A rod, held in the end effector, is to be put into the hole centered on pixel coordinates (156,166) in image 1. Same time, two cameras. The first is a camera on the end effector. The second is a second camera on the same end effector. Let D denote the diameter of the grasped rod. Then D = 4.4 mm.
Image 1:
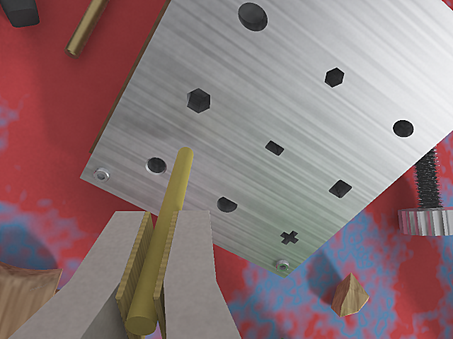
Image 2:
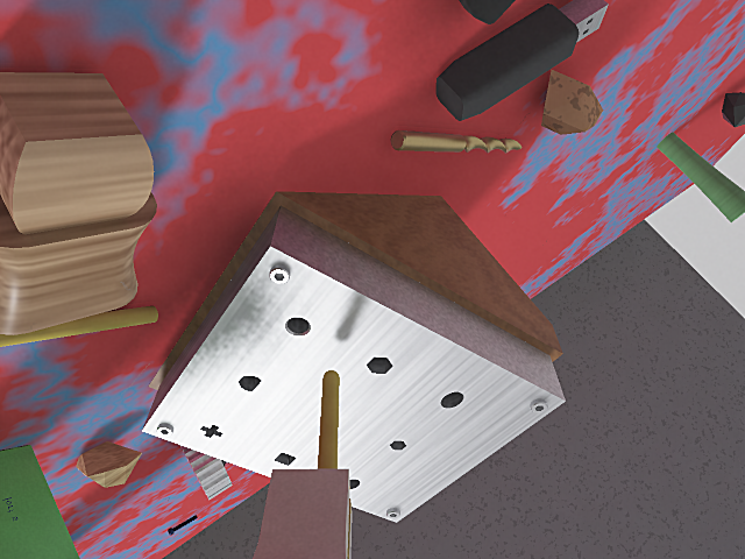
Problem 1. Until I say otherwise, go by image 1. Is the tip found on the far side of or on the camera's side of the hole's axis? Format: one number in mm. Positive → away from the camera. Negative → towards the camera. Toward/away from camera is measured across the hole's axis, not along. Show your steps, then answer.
Image 1: tip at (186, 151), hole at (156, 166)
Image 2: tip at (331, 372), hole at (298, 326)
Let g be the gap along the axis, d the offset away from image 1's camera, and s the offset to the right in image 1
s ≈ 7.1 mm
In image 1 it looks -6.9 mm out along the axis: 0.56 g + 0.83 d - 0.05 s = -6.9
In image 2 it looks 10.4 mm out along the axis: 0.69 g - 0.12 d + 0.71 s = 10.4
Solving: g = 5.7 mm, d = -11.7 mm
Final answer: -11.7
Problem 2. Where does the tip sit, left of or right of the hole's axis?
right
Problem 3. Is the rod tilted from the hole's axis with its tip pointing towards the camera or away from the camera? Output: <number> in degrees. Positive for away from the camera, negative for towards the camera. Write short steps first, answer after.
If it were straight, the rod would be seen about 30° from end-on
It's seen about 28° from end-on
Its rear end leans 30 - 28 = 2° towards the camera, so its tip points away from the camera
Final answer: 2
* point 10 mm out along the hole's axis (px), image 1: (149, 184)
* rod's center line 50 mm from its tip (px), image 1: (146, 302)
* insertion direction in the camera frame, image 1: [0.02, -0.53, 0.85]
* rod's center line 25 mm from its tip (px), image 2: (327, 456)
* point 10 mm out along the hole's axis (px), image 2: (293, 355)
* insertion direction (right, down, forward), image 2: [0.00, -0.62, 0.79]
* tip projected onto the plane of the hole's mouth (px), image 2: (332, 356)
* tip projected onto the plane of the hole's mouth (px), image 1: (188, 141)
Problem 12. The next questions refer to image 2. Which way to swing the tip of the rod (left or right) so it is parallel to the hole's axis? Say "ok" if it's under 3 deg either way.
ok
